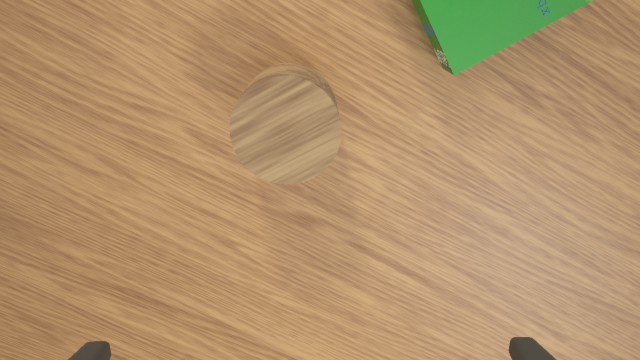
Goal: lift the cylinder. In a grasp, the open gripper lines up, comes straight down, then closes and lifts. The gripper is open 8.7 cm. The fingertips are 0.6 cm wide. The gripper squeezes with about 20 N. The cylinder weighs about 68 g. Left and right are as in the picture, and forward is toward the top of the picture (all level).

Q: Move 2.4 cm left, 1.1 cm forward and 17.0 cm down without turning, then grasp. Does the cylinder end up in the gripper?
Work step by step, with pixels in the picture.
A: Open fingertips: (180, 115) and (347, 115)
Their height above the table: 3.2 cm
Way in: clear.
The fingers overlap it by 1.4 cm from their tips.
Width at the pads: 5.5 cm
Once gripped, the pads press on it about 10° from head-on.
Weight: about 68 g
Center of mass: (287, 120), 0.5 cm horizontally from the middle of where it's gripped
The pads can hold that.
Answer: Yes.
